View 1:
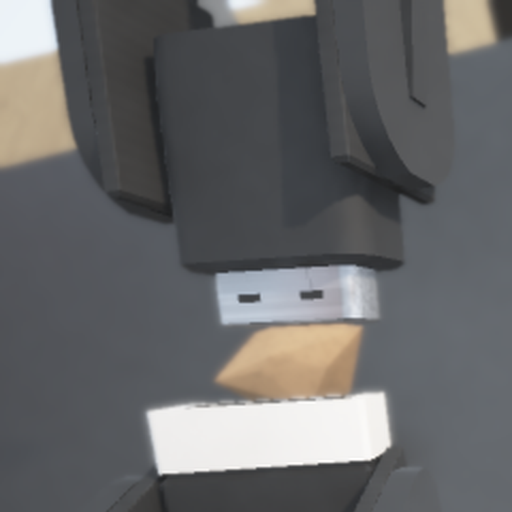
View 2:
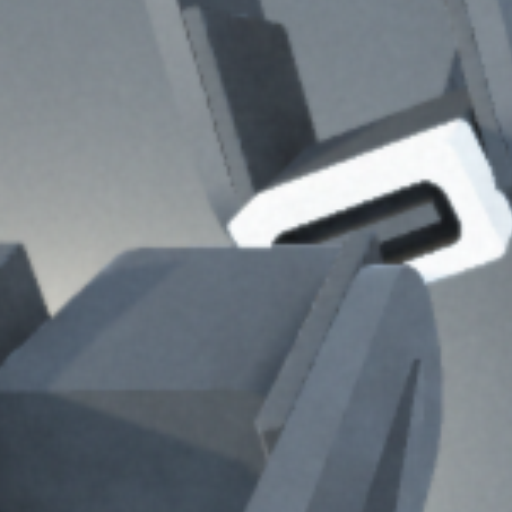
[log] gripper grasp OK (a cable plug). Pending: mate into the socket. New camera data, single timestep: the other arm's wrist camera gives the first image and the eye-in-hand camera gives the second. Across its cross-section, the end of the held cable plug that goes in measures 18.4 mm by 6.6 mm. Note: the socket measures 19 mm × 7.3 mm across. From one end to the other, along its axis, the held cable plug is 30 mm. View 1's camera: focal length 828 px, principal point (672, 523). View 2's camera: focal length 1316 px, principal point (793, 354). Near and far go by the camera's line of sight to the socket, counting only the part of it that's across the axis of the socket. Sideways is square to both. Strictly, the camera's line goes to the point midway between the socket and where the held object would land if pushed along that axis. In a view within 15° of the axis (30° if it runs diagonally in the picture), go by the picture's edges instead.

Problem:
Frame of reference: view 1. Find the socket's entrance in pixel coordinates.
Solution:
(273, 401)
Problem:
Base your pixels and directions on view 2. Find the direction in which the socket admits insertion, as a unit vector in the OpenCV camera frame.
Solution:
[-0.01, -0.46, 0.89]
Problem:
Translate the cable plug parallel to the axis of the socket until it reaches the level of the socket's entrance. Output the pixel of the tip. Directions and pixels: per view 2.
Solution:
(310, 239)
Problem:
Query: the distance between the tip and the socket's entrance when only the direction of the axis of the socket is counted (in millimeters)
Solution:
9
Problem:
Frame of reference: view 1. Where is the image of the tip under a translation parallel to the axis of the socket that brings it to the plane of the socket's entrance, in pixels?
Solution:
(312, 399)
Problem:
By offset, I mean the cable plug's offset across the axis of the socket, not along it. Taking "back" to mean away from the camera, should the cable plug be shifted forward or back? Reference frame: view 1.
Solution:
back
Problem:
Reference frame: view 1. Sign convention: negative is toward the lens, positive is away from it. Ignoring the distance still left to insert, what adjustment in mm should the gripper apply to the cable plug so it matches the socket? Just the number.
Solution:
3
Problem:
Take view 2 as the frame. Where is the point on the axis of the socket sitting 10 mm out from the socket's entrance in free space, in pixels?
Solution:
(337, 280)
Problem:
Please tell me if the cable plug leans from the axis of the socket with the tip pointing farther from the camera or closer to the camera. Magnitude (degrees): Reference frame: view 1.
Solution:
1° closer
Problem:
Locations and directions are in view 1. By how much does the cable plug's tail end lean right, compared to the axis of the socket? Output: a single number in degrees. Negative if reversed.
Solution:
2
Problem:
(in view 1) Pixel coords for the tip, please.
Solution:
(301, 324)
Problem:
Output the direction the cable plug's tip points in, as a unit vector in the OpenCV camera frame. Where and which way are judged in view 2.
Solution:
[0.00, -0.49, 0.87]
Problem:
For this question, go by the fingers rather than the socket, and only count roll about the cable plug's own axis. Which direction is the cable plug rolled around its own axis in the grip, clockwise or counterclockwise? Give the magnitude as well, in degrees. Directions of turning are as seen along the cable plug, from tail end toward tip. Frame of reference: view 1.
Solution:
0°
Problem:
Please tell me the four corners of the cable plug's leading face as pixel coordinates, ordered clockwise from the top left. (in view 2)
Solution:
(172, 245), (374, 242), (386, 307), (189, 310)
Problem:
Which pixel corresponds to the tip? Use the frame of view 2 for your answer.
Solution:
(280, 276)
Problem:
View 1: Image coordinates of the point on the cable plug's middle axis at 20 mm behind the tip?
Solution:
(281, 144)
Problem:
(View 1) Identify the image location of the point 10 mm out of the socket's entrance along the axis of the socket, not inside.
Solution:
(259, 317)
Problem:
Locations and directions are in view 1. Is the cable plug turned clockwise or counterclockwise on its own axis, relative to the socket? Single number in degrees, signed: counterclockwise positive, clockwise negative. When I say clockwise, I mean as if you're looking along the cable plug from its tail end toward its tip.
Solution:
-19
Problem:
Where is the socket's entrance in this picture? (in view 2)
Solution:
(367, 238)
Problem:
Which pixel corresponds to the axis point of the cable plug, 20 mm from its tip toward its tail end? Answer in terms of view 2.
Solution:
(194, 388)
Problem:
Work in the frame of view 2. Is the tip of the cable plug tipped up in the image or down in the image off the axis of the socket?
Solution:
Up
